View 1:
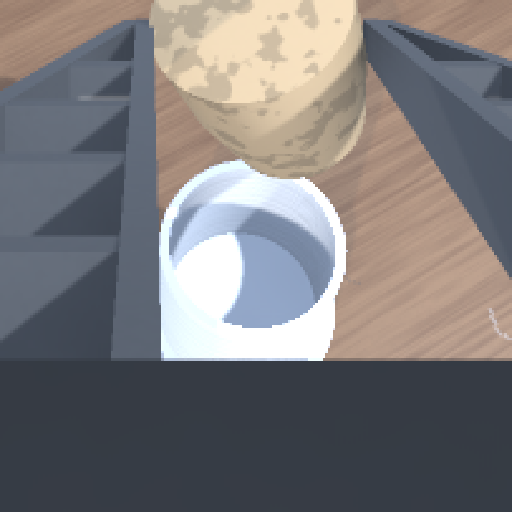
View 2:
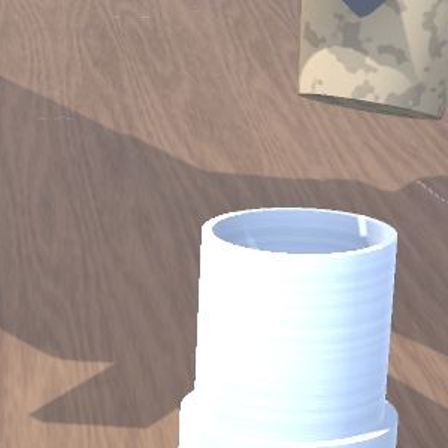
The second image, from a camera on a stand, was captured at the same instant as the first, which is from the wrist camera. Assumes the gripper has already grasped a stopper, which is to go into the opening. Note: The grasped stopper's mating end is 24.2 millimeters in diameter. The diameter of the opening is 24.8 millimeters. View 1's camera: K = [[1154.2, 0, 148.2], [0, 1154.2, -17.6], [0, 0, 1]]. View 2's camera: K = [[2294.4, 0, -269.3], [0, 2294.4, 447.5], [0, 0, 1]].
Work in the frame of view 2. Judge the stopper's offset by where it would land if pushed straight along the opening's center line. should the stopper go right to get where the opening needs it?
no
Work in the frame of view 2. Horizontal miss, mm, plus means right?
8.6 mm
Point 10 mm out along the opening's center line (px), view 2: (302, 163)
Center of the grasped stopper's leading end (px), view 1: (294, 115)
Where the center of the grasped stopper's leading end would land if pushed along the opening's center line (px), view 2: (359, 249)
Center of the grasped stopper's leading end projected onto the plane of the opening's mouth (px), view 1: (281, 176)
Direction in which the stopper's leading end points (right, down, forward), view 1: [0.31, 0.57, 0.77]
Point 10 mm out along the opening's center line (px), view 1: (258, 219)
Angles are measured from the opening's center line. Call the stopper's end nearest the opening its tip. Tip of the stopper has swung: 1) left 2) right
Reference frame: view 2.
1
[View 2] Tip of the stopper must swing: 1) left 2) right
2
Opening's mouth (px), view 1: (252, 245)
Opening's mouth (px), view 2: (298, 231)
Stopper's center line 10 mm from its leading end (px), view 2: (385, 34)
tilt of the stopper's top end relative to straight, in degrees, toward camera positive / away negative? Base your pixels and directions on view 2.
-15.9°
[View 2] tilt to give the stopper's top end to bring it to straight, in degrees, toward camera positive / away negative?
+15.9°
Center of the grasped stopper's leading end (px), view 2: (369, 106)
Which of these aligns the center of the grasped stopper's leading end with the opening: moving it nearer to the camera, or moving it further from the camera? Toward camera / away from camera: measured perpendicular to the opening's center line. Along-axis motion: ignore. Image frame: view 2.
Further
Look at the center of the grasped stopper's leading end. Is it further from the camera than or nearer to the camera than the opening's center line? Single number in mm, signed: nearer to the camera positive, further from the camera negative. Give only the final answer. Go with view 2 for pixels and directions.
8.5
